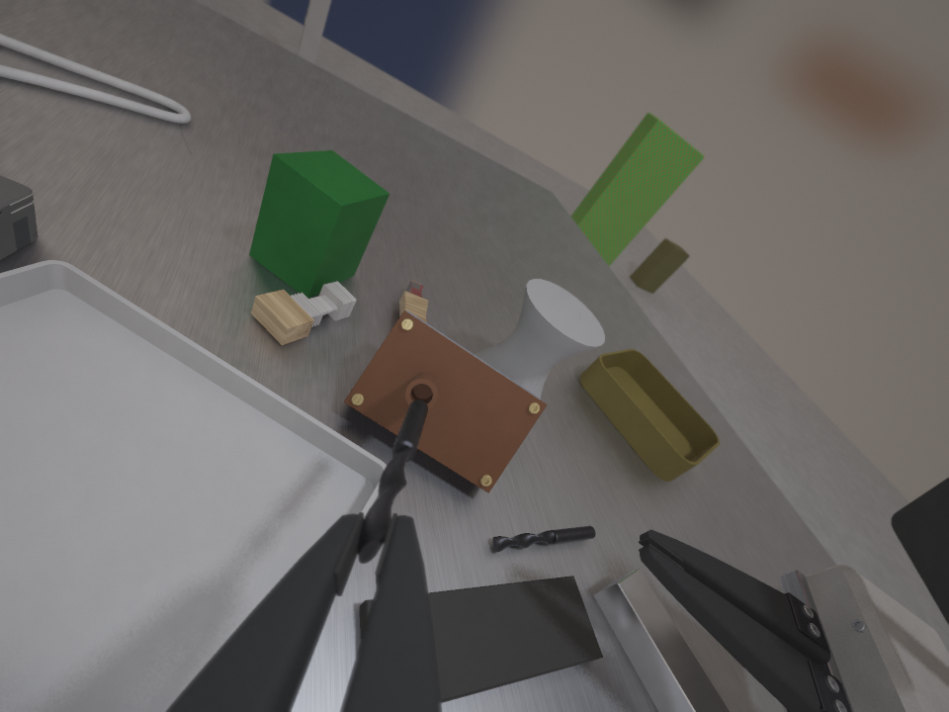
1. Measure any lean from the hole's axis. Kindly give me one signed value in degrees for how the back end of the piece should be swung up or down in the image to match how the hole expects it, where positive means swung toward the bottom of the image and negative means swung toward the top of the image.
-14°
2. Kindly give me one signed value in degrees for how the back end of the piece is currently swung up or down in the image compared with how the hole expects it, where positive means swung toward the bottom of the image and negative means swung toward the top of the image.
+14°
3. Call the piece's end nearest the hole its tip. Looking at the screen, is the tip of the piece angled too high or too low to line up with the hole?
Too high
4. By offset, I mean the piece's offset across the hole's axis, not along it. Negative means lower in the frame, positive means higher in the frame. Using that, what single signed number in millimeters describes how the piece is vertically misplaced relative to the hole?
-2 mm
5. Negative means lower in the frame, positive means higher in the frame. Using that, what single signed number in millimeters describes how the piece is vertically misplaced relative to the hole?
-2 mm
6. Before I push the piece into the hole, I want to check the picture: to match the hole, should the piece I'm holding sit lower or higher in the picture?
higher
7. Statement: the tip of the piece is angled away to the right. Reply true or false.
true
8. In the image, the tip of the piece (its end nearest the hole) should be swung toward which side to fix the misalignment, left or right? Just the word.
left
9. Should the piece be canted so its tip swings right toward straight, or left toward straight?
Left
